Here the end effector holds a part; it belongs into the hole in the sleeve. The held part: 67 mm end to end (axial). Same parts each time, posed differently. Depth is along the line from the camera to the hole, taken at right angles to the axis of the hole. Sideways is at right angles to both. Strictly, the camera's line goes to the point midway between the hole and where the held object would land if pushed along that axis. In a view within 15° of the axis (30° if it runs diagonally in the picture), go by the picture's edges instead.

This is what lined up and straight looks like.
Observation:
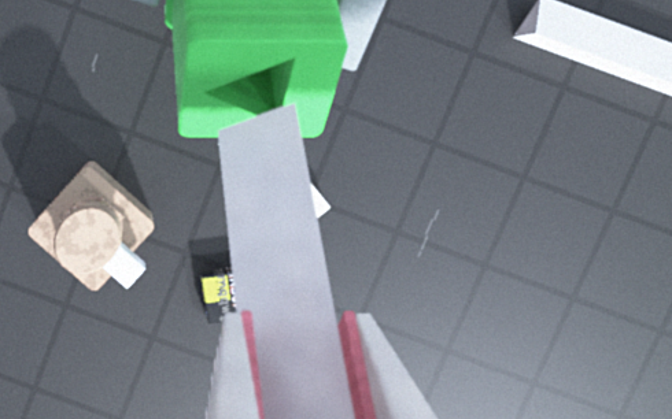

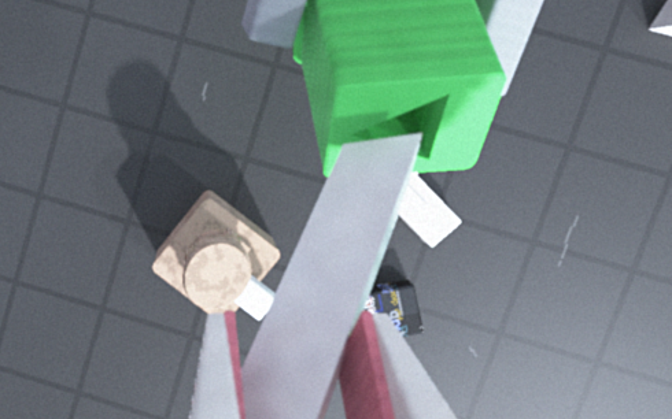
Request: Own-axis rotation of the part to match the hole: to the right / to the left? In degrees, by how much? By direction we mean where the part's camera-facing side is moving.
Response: 0°

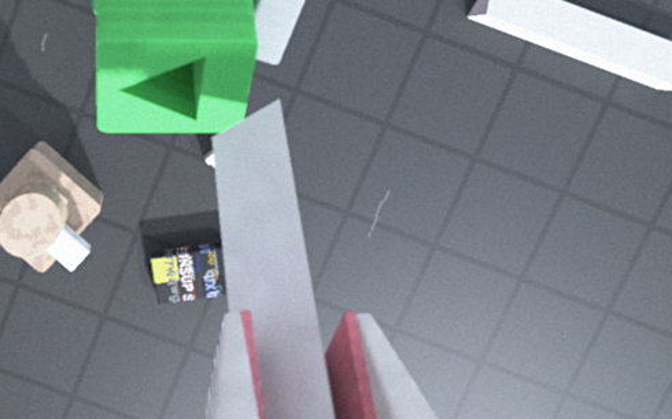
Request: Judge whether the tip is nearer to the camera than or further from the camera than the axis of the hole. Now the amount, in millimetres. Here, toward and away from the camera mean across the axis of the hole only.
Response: further, 3 mm
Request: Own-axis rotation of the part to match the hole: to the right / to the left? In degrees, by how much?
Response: right, 13°

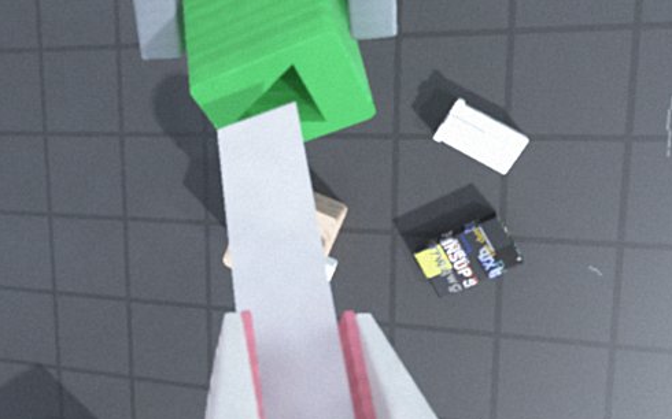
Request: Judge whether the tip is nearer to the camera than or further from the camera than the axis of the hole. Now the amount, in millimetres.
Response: nearer, 4 mm
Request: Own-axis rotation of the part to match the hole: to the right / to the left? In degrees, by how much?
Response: left, 31°

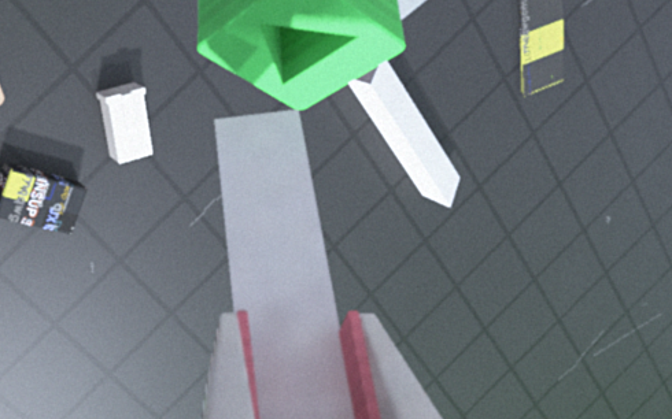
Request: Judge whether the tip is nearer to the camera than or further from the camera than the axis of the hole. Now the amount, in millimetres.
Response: further, 6 mm
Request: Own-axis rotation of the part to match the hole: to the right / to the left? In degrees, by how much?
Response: right, 17°
